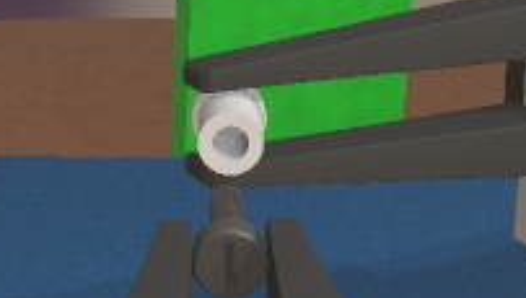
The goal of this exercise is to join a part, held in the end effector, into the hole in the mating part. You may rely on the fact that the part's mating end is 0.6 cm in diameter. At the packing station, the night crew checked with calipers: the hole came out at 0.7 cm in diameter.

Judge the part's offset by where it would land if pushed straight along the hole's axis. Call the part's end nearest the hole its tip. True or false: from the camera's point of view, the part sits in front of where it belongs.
False

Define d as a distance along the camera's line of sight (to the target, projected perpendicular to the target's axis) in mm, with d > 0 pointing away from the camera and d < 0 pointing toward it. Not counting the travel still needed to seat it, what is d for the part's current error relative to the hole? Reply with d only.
4

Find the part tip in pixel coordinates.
(226, 201)

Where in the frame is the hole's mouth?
(230, 143)

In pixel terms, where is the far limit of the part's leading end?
(227, 216)

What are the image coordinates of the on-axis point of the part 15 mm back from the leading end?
(228, 232)

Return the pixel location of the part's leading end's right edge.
(242, 199)

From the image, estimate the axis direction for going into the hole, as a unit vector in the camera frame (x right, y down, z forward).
[0.01, -0.29, 0.96]

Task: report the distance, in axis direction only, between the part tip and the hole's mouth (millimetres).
20

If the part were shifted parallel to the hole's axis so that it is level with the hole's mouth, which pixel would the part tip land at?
(224, 165)

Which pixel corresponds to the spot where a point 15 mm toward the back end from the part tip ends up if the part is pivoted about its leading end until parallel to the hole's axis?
(228, 232)

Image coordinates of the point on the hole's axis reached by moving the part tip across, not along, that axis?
(233, 177)
